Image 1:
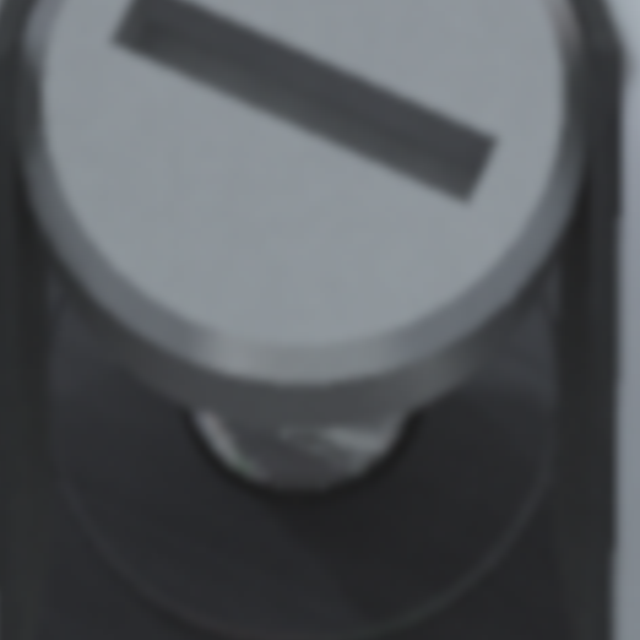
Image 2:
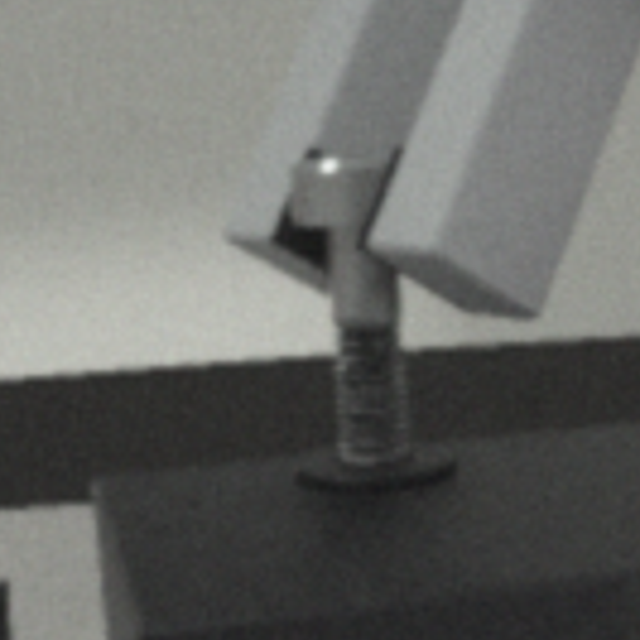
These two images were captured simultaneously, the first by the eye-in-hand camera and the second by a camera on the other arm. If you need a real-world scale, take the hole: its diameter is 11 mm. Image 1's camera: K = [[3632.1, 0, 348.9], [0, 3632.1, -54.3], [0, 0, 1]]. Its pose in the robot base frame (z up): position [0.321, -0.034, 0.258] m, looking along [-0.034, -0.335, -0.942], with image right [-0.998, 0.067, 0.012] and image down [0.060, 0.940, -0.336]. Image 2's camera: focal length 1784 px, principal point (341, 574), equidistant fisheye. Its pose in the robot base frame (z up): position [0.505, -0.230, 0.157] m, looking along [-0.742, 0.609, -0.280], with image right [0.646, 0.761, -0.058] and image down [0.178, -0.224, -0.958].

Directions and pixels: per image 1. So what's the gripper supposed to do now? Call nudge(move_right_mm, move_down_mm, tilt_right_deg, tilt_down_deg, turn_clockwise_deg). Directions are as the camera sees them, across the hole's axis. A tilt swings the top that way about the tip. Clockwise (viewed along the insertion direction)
nudge(0.1, 0.1, 0, 0, 0)
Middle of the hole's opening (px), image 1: (303, 382)
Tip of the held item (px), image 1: (300, 380)
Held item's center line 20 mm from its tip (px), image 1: (301, 263)
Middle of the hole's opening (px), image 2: (375, 458)
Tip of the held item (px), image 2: (375, 457)
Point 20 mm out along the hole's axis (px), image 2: (367, 318)
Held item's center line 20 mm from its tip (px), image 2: (367, 317)
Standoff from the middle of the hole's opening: 0.2 mm
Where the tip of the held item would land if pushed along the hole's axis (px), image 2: (375, 458)
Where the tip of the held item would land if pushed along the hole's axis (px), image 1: (300, 381)
